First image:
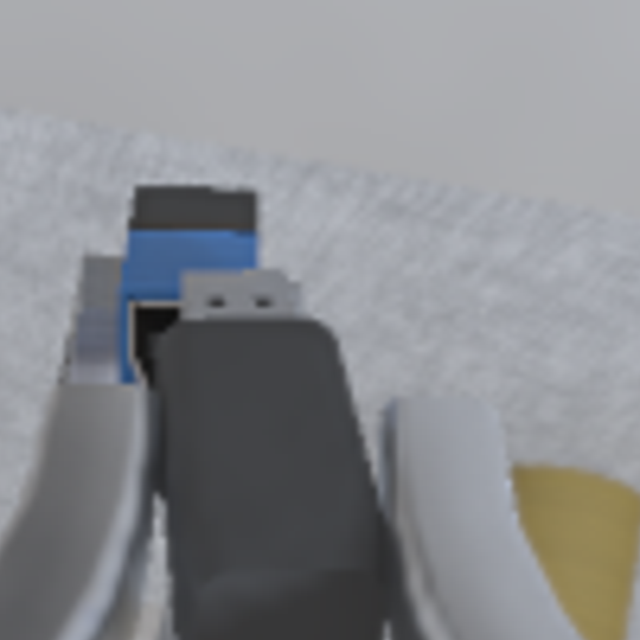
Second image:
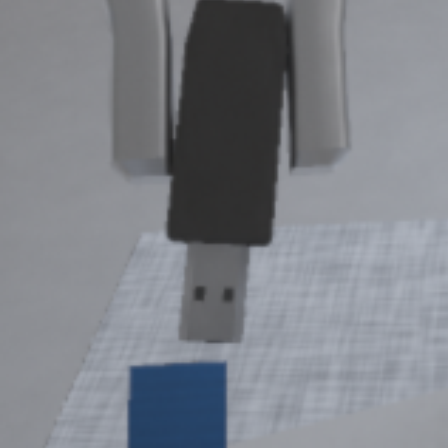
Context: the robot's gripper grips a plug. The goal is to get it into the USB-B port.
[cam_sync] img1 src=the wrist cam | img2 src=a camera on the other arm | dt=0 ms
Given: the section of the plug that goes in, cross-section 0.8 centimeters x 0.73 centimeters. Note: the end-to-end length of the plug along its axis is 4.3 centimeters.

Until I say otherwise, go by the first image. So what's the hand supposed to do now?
Tilt the plug's rear end 5° left and 3° toward the camera, pivoting on its leading end. Shift the plug 0.34 cm left and 0.49 cm away from the camera. Then push it straight in.
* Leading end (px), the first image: (232, 310)
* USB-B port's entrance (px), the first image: (188, 351)
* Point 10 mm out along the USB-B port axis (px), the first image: (184, 406)
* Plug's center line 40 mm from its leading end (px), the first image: (284, 610)
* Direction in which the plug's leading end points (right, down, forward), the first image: [-0.08, -0.54, 0.84]
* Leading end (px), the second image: (210, 341)
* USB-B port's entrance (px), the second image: (179, 363)
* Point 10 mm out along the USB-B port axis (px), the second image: (181, 278)
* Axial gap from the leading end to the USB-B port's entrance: 0.25 cm
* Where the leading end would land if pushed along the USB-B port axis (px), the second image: (210, 362)
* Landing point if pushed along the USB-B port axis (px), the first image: (233, 297)
